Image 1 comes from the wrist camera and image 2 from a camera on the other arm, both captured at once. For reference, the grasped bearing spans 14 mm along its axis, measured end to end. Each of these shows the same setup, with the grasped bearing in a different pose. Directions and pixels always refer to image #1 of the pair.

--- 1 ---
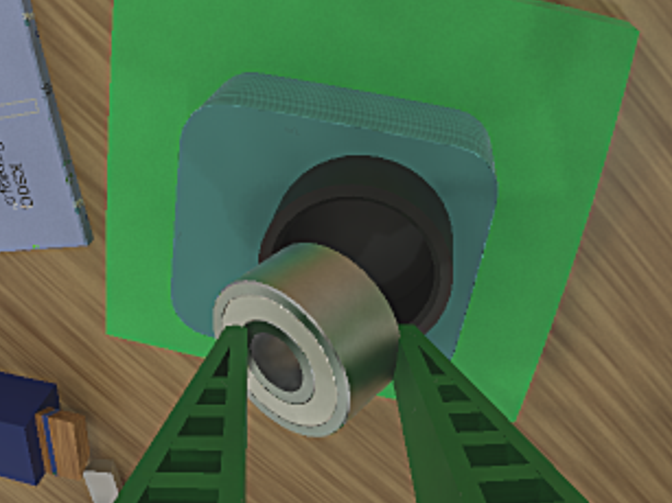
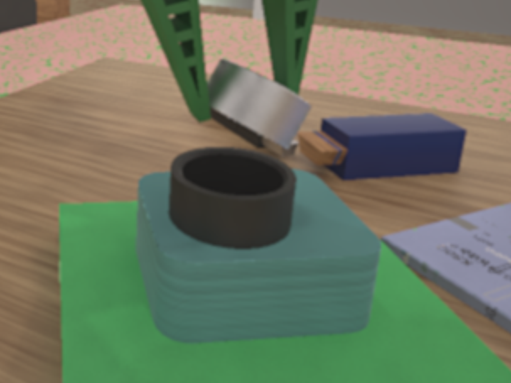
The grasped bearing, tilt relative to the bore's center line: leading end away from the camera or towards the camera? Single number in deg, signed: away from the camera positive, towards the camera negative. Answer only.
-11.9

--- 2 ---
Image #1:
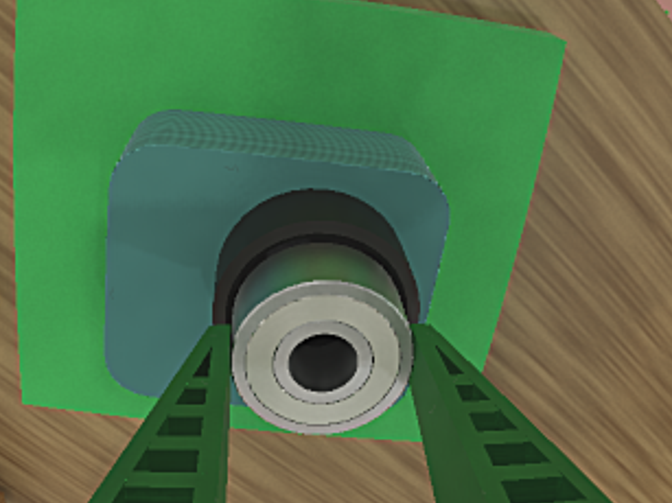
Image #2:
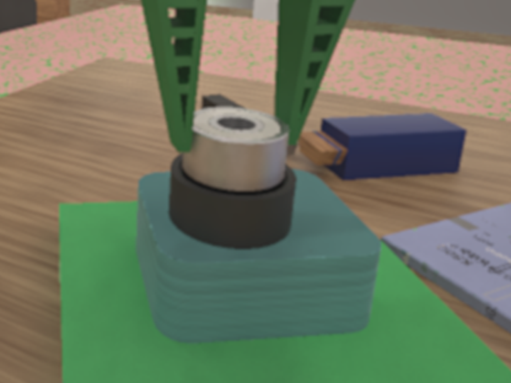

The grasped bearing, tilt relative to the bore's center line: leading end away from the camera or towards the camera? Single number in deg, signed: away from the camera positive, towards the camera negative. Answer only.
0.0

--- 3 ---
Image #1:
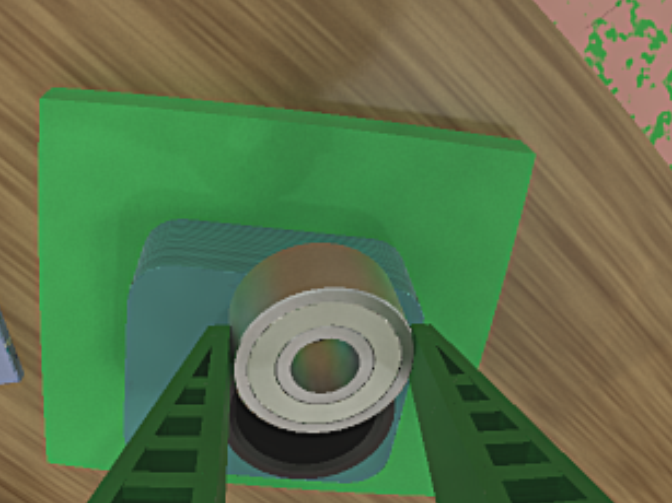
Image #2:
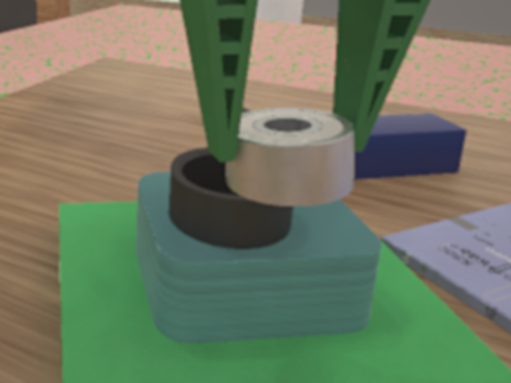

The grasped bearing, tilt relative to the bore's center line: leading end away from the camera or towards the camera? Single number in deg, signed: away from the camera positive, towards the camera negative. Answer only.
-5.2

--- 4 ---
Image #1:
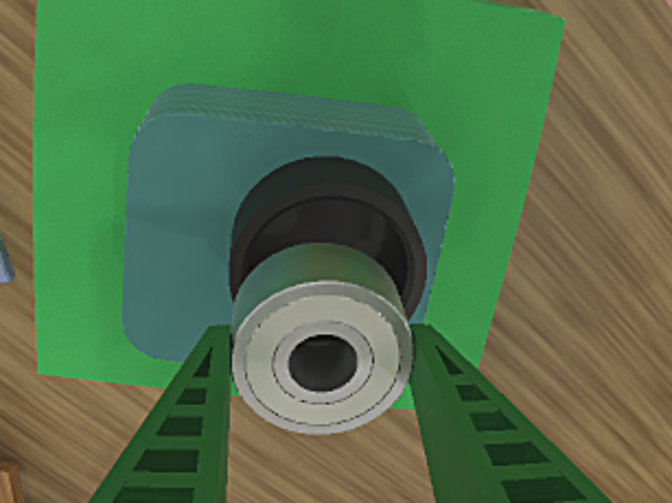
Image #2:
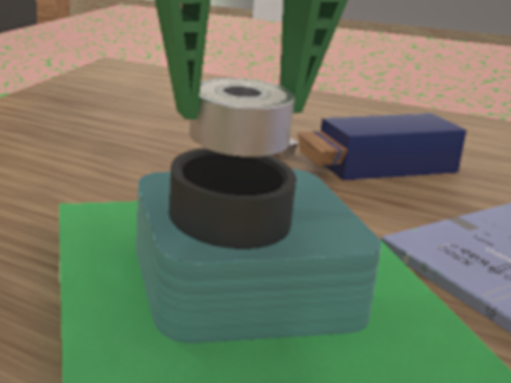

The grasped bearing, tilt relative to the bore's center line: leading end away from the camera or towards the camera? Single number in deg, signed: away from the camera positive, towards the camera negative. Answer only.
0.0
